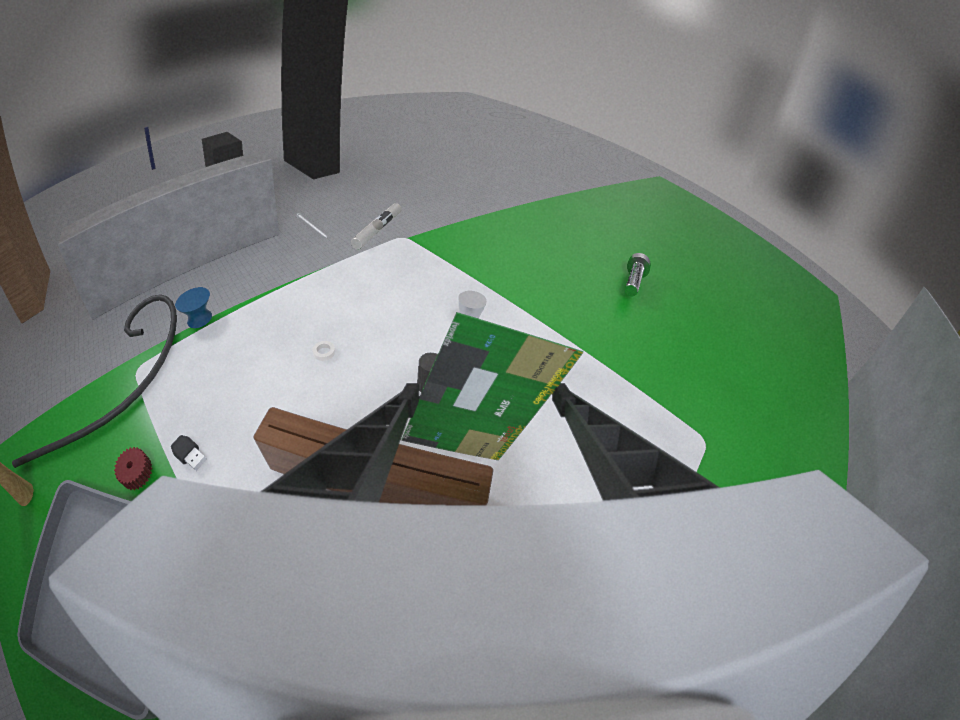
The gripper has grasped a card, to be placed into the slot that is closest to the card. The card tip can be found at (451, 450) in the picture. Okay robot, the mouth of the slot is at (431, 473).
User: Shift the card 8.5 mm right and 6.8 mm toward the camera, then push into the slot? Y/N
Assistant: No. That move goes the wrong way. Swing the card's top 11.8° left and 3.7° toward the camera, pivoting on its tip. Twist it 10.0° clockwise, as seen from its top. Move the card 8.5 mm left and 6.8 mm toward the camera. Then push it straight in.
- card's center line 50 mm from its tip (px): (487, 392)
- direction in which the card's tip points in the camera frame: [-0.36, 0.66, 0.65]
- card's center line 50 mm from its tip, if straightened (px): (464, 391)
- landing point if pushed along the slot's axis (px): (448, 465)
